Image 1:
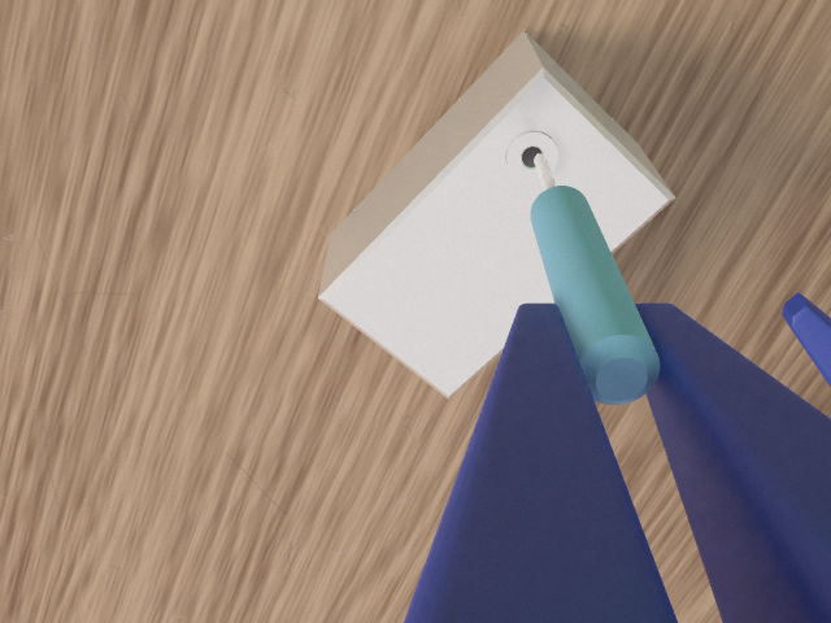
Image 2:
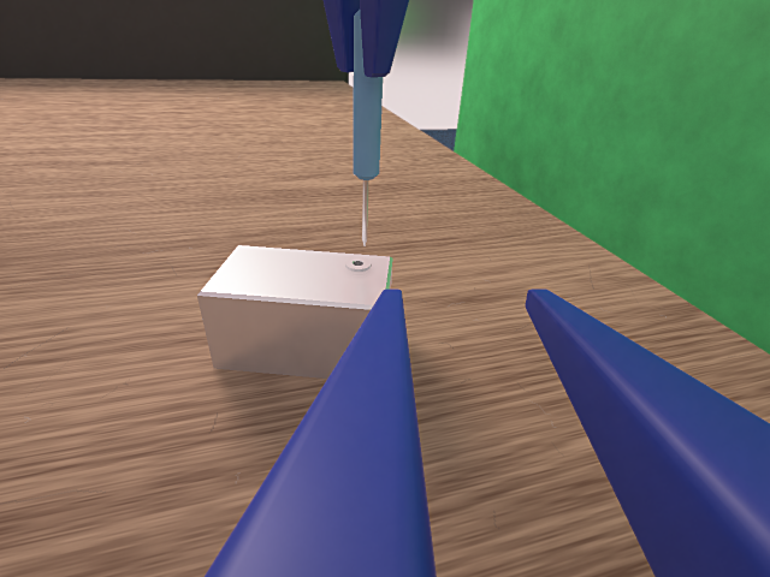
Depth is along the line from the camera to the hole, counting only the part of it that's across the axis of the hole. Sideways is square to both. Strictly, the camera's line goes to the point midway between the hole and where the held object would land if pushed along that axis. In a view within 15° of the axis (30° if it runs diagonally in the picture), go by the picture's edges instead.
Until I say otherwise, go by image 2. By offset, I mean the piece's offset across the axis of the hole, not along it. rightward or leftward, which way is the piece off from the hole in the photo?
rightward
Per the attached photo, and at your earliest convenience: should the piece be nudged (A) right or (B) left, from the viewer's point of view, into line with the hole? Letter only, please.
B
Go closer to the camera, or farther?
Closer.
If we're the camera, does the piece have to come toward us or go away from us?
toward us
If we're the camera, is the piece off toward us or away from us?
away from us
